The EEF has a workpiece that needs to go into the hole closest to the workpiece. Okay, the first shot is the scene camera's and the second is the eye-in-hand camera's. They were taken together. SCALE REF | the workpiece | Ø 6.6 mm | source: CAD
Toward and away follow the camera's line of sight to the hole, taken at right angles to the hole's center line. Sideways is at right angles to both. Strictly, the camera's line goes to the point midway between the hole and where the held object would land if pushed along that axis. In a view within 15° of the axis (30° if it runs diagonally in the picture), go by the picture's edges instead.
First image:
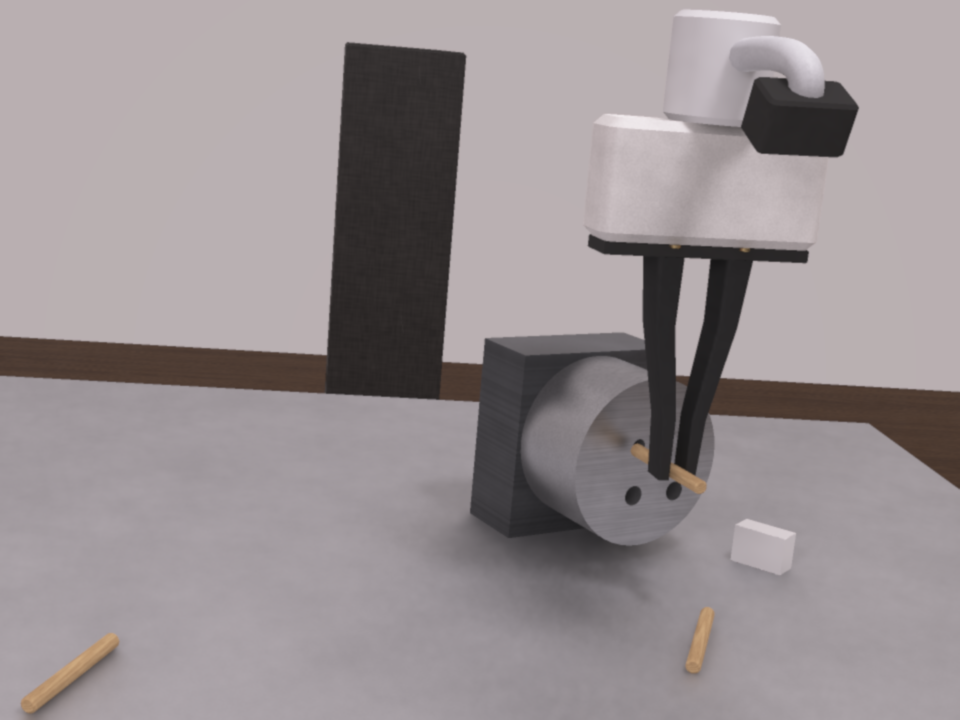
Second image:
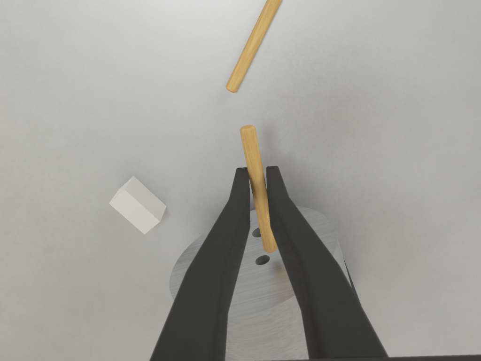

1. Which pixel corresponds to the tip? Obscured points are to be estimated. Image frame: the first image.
(635, 449)

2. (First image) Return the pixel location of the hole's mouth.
(639, 446)

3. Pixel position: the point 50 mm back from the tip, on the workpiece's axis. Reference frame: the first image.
(687, 479)

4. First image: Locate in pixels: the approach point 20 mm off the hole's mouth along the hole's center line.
(663, 457)

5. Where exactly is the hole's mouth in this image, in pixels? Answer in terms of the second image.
(262, 260)

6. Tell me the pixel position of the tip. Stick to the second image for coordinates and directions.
(270, 249)

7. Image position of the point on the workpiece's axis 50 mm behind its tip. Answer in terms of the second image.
(252, 153)

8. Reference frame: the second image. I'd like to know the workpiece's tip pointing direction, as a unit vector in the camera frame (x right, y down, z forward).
[0.19, 0.89, 0.41]

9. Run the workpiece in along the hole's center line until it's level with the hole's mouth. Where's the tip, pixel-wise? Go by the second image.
(273, 257)

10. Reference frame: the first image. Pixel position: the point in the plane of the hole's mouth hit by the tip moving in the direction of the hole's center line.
(630, 446)

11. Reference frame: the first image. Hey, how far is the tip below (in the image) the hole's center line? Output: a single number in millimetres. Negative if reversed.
2

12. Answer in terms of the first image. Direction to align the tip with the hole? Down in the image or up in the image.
up

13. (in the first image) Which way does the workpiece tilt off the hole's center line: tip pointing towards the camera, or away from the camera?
away

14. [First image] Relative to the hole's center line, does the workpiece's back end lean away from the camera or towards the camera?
towards

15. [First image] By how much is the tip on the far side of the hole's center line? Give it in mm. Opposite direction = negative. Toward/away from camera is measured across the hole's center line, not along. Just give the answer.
-5
